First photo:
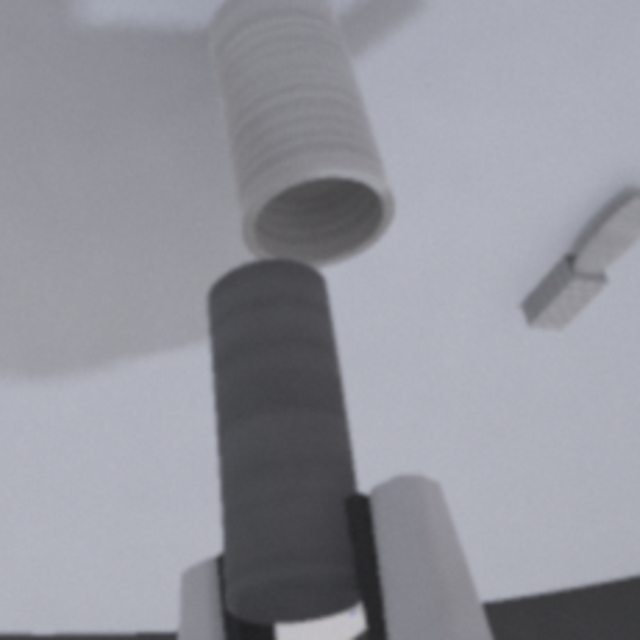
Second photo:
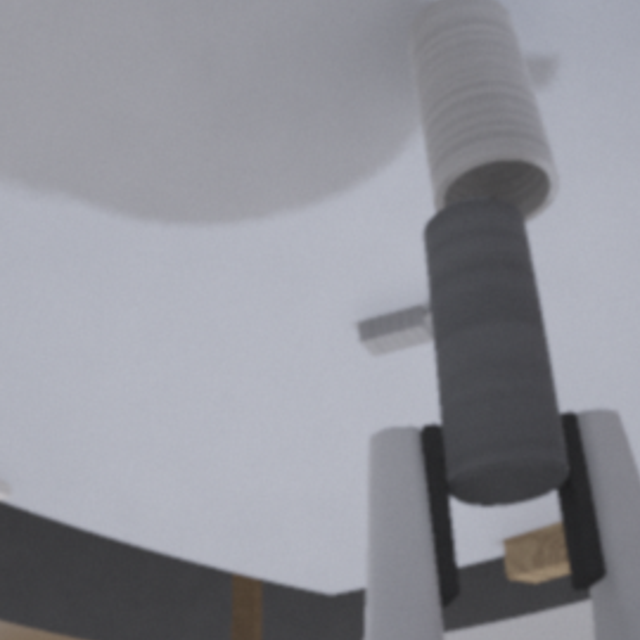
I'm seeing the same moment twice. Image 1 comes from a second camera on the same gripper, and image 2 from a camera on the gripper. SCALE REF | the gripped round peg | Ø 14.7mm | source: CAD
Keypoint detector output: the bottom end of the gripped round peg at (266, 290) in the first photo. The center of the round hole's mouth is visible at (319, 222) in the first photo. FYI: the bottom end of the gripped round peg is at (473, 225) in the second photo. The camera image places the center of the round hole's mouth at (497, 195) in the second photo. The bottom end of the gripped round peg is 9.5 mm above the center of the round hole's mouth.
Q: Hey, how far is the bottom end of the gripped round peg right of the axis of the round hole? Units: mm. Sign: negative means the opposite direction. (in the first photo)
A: -8.1

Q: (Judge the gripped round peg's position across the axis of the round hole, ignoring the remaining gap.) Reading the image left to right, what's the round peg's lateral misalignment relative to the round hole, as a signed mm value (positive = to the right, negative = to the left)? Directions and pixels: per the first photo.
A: -8.1 mm

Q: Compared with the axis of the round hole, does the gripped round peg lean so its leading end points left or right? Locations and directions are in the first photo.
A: right

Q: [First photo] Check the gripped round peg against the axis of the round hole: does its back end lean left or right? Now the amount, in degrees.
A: left, 2°

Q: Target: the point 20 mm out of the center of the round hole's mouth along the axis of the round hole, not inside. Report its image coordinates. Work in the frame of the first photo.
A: (348, 355)

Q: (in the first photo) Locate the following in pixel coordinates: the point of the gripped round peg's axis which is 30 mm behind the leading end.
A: (291, 520)

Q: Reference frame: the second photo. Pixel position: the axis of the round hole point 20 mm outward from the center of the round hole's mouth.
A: (519, 305)

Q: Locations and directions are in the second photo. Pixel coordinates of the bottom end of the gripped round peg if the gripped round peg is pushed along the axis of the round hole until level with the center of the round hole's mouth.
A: (464, 174)

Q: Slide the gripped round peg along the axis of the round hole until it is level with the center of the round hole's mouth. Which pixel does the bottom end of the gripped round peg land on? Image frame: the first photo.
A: (256, 229)

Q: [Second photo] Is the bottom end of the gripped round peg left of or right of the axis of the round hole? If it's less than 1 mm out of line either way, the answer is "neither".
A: left

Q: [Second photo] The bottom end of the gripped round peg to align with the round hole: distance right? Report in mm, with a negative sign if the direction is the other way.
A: 4.4
